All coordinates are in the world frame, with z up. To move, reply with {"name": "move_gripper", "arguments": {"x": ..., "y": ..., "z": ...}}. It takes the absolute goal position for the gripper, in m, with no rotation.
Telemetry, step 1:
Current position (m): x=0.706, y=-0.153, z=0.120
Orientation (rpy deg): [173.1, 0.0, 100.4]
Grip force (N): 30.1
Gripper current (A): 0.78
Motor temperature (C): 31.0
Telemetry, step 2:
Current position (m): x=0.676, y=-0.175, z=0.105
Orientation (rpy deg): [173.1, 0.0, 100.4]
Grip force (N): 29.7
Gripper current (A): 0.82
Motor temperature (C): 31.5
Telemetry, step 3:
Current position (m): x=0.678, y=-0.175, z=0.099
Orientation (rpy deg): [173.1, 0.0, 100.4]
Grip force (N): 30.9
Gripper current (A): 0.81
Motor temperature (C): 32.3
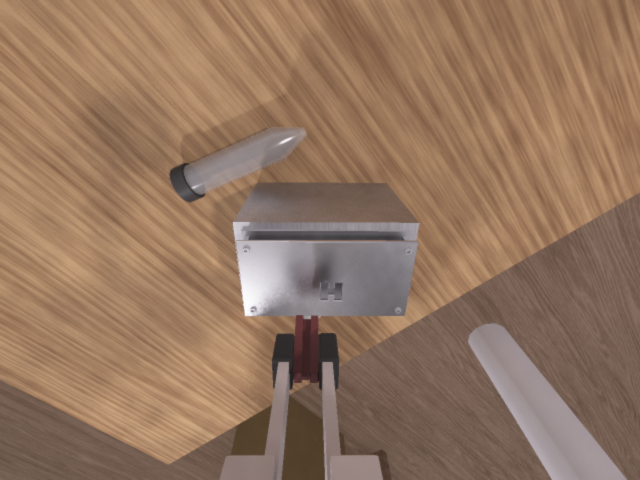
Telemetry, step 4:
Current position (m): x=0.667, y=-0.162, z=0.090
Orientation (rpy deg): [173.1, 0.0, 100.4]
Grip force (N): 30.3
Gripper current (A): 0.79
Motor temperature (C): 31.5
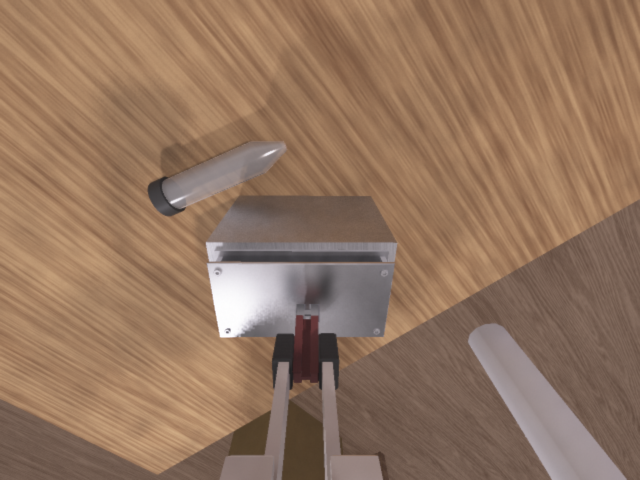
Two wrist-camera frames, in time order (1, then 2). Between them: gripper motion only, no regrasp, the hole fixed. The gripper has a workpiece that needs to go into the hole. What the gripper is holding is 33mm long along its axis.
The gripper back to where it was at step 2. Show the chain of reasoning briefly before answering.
Now at x=0.667, y=-0.162, z=0.090
Move by x=0.009, y=-0.013, z=0.015
x: 0.667 + 0.009 = 0.676
y: -0.162 - 0.013 = -0.175
z: 0.090 + 0.015 = 0.105
=> {"name": "move_gripper", "arguments": {"x": 0.676, "y": -0.175, "z": 0.105}}
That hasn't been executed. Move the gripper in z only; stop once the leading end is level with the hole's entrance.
{"name": "move_gripper", "arguments": {"x": 0.667, "y": -0.162, "z": 0.083}}
